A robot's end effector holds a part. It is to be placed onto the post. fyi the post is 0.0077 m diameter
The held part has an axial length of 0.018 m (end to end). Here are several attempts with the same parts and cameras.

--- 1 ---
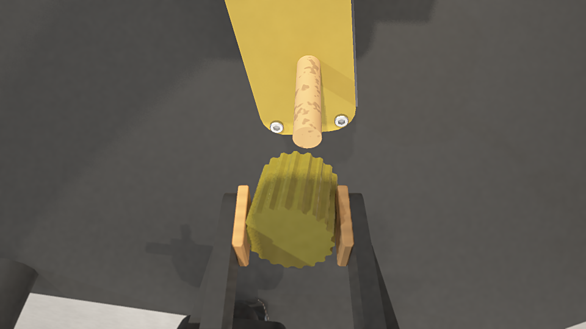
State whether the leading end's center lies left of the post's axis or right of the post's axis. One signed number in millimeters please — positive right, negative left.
-1.6

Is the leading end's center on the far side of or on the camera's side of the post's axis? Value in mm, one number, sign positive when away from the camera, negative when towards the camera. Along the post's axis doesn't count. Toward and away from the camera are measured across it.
2.5

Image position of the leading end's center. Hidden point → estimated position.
(299, 182)

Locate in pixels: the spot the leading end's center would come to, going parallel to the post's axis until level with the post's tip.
(300, 144)

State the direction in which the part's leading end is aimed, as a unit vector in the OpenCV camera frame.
[0.14, -0.62, 0.77]

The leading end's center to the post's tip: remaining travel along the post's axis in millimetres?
13.2 mm

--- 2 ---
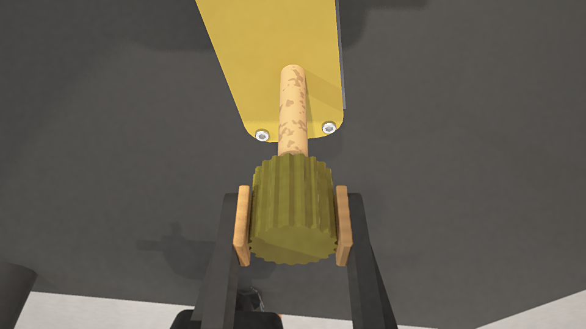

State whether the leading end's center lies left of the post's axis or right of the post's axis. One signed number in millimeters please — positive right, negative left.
0.0

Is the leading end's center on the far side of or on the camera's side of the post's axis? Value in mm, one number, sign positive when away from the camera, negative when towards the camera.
0.0

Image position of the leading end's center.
(292, 178)

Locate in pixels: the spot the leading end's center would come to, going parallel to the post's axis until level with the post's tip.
(292, 160)

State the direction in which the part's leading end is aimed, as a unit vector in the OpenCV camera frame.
[0.00, -0.78, 0.62]

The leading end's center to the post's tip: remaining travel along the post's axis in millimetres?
5.5 mm

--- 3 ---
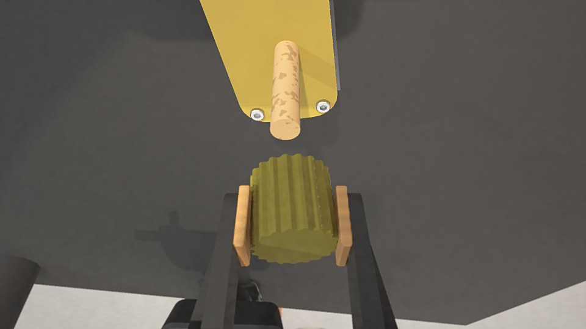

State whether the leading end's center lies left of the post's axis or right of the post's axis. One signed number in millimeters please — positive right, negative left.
1.4

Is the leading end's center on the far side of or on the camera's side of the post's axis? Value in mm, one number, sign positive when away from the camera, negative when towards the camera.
3.3

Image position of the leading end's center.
(290, 177)

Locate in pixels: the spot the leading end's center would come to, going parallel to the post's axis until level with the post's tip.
(290, 138)

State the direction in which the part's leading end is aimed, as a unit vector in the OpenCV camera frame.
[-0.07, -0.81, 0.58]

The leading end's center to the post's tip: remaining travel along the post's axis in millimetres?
12.6 mm

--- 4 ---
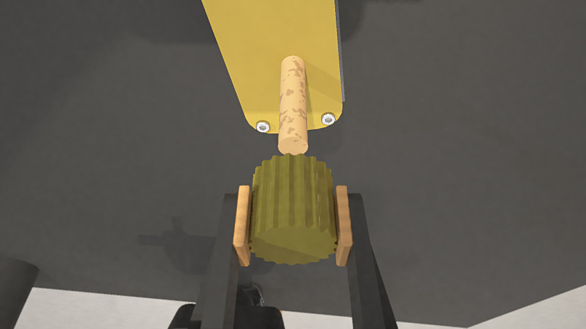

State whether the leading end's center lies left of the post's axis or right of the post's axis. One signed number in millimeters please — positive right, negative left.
0.0

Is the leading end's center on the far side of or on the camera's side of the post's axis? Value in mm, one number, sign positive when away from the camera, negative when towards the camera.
0.0

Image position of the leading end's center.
(292, 178)

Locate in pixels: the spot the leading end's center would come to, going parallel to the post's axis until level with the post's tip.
(292, 146)

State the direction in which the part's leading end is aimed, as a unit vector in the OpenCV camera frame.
[0.00, -0.78, 0.62]

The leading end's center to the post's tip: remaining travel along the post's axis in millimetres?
10.0 mm

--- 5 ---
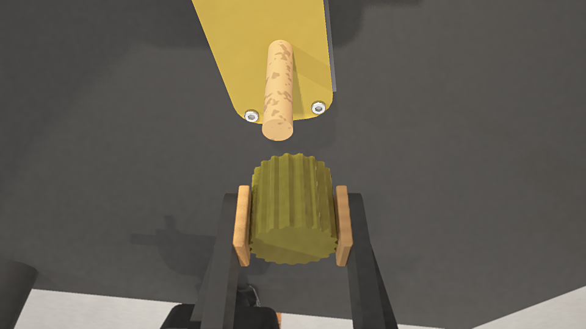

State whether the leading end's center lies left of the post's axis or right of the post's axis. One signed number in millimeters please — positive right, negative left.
3.7

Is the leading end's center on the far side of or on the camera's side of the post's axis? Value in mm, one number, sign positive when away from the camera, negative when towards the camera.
5.3

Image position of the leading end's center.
(291, 178)

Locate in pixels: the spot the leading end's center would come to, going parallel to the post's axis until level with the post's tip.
(291, 144)

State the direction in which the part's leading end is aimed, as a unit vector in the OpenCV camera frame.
[-0.02, -0.79, 0.61]

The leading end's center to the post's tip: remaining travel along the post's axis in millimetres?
10.8 mm

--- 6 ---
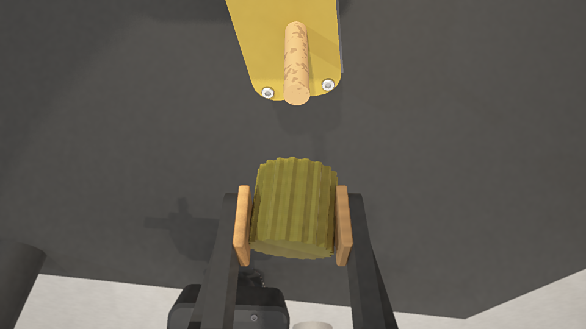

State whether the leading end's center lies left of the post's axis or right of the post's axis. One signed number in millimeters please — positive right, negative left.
0.1

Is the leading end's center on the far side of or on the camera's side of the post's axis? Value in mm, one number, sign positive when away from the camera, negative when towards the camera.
-0.1

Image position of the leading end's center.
(297, 174)

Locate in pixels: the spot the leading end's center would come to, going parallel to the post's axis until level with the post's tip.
(296, 94)

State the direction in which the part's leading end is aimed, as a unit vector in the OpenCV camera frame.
[0.10, -0.90, 0.42]

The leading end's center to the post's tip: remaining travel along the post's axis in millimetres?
29.3 mm
